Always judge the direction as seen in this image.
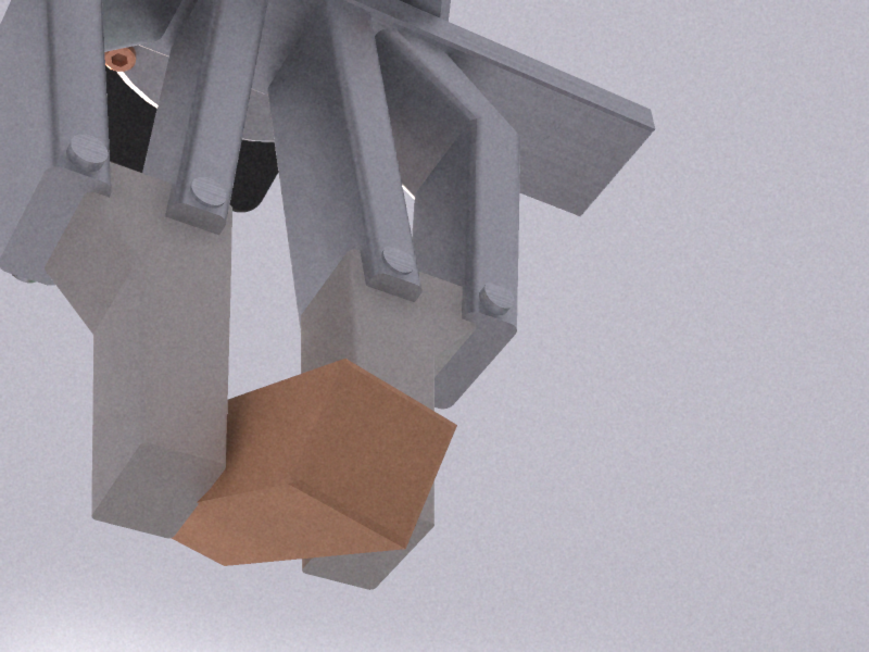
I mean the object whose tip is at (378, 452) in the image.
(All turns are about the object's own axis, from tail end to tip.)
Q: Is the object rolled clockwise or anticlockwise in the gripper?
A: Clockwise
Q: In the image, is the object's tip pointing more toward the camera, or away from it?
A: Toward
